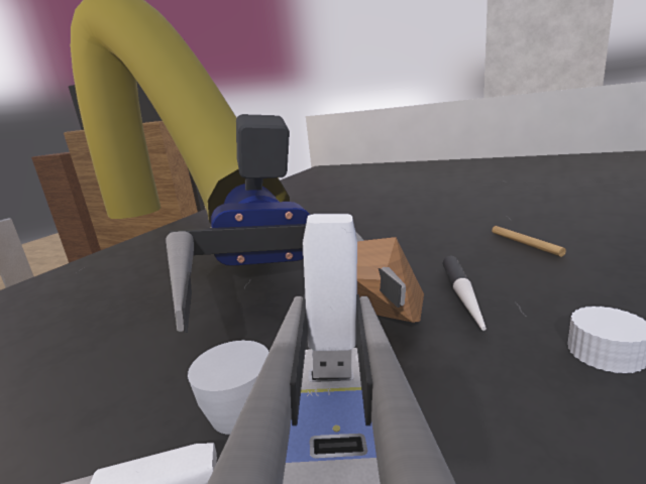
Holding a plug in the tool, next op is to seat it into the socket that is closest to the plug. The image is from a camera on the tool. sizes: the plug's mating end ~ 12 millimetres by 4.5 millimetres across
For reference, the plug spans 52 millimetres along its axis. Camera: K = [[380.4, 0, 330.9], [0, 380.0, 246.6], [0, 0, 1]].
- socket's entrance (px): [330, 374]
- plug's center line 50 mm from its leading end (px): [329, 224]
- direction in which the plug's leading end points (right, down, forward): [0.01, 0.91, 0.40]
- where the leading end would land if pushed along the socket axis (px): [332, 377]
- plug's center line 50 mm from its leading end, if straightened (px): [332, 219]
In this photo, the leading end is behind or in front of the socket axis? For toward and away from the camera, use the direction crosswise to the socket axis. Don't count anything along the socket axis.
in front
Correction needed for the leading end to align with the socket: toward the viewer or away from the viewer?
away
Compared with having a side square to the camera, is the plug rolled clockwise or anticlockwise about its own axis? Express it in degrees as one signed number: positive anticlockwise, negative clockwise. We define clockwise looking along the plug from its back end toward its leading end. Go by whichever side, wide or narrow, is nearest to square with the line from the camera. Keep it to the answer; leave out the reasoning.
-0.5
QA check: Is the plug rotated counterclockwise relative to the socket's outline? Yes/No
No
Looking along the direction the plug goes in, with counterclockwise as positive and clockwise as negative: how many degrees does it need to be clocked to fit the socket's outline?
3.8°
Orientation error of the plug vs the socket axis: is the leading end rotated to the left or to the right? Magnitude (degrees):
right, 0.7°
